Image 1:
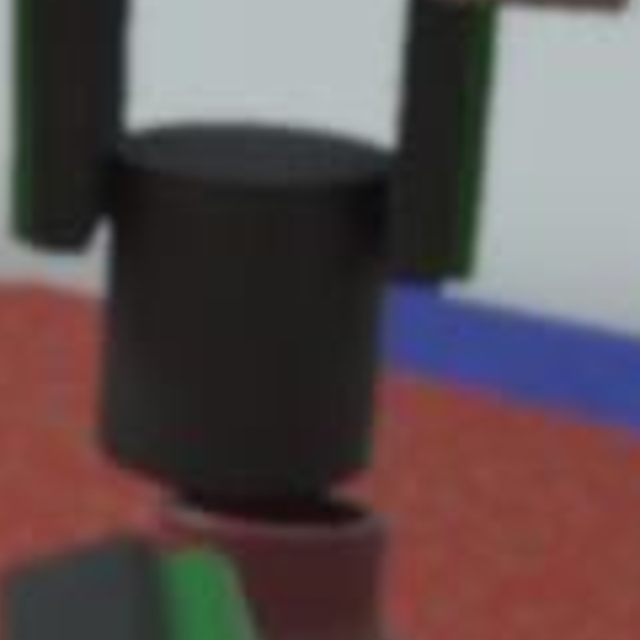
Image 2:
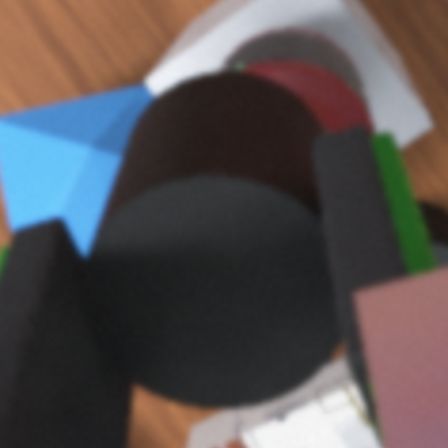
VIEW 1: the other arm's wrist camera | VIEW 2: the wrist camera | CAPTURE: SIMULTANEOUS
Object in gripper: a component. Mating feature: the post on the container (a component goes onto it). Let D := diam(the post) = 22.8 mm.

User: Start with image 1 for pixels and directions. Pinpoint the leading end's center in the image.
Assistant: (233, 450)
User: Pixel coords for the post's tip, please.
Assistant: (272, 505)
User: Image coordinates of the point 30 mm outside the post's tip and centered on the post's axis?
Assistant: (298, 200)
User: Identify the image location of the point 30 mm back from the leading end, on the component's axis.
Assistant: (253, 159)
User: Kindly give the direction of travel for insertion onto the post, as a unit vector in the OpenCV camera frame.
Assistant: [-0.06, 0.99, 0.15]
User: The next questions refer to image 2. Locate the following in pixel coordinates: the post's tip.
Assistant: (279, 192)
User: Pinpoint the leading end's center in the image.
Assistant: (228, 166)
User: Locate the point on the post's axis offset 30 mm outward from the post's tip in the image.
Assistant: (270, 290)
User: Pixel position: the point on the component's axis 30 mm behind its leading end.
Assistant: (216, 294)
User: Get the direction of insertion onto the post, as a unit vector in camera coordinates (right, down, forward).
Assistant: [0.09, -0.22, 0.97]
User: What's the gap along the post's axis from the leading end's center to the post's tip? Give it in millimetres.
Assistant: 3.6 mm
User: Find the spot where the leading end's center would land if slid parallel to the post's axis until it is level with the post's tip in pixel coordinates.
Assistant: (230, 158)
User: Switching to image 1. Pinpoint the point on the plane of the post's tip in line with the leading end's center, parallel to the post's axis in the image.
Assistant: (230, 486)
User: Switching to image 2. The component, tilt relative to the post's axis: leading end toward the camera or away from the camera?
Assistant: toward
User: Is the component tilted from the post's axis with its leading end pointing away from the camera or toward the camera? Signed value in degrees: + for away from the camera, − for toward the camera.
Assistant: -7
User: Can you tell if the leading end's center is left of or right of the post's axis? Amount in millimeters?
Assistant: left, 7.5 mm
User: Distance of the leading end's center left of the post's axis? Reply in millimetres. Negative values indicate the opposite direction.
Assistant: 7.5
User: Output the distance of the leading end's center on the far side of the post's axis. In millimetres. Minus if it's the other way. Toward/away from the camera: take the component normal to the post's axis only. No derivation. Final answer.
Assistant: -3.6
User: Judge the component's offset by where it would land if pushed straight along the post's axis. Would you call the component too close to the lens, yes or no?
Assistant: Yes
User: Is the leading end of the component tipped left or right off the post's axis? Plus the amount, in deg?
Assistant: left, 4°
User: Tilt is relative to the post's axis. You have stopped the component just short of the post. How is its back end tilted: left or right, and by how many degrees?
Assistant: Right, 4°
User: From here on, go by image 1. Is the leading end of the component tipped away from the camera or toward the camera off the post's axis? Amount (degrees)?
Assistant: away, 8°
